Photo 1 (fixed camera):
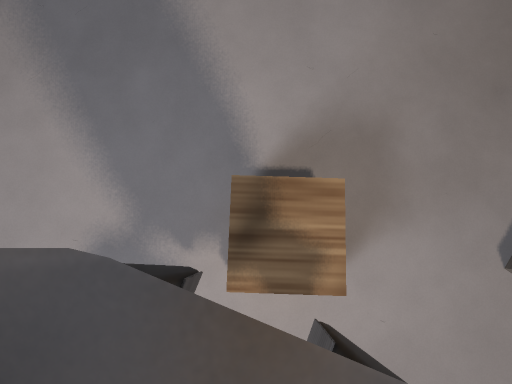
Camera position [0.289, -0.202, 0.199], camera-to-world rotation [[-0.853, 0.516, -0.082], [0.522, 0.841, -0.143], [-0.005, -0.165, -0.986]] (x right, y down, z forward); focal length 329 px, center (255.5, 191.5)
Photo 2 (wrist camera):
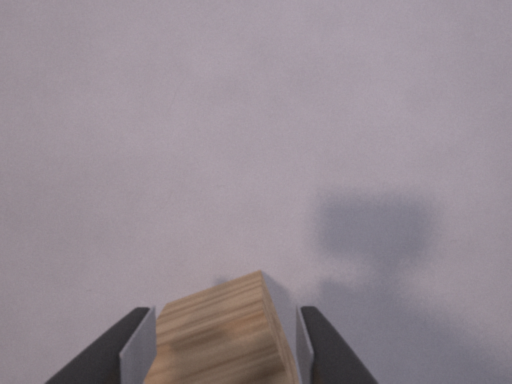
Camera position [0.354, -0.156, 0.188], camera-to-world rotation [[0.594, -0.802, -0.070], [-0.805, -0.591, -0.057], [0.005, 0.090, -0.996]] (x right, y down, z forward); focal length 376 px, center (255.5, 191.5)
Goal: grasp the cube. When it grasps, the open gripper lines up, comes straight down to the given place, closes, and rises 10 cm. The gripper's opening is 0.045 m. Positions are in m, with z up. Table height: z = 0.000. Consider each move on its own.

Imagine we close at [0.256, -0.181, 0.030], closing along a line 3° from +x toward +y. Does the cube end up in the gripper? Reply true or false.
false

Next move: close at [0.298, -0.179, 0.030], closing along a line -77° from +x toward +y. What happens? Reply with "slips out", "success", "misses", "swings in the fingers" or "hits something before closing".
hits something before closing
